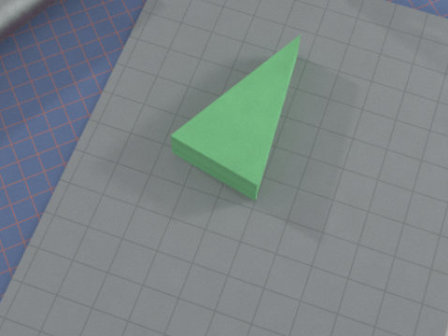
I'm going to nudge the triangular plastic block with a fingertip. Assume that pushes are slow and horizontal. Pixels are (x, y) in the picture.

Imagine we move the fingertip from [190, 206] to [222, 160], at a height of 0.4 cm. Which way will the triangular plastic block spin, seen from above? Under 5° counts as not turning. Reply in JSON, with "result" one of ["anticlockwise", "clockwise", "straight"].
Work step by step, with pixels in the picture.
In the picture, it goes mostly up.
The center of mass is at [243, 125]. Projected to the push's height, it's at [243, 130].
The push's line passes through the center of mass.
Pushing up, through the center of mass, slides it with almost no turn.
Answer: {"result": "straight"}
